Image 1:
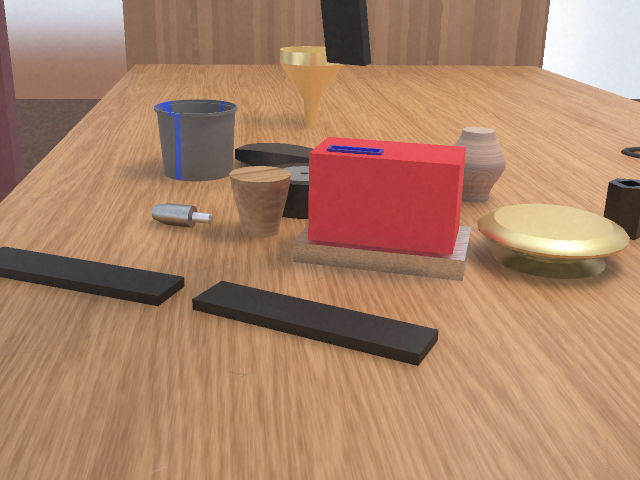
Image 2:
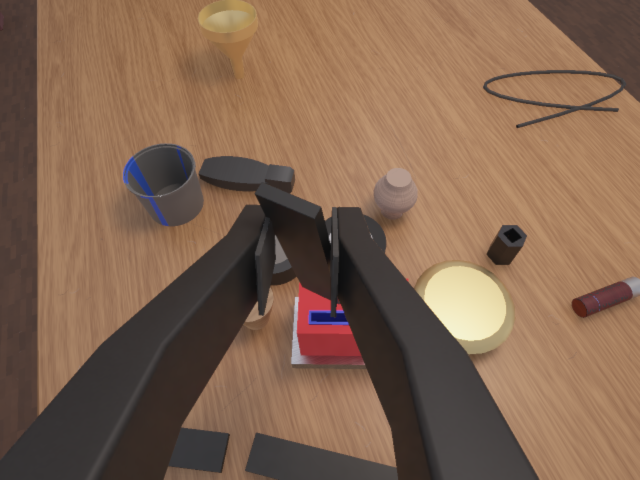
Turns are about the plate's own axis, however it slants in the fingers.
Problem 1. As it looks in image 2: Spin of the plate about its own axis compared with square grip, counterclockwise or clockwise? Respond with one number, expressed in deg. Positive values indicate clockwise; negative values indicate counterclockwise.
27
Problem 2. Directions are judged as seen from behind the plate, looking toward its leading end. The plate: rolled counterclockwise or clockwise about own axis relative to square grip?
Clockwise
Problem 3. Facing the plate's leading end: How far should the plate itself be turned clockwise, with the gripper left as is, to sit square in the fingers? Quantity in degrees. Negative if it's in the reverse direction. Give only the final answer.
27
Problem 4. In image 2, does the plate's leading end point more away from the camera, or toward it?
Away
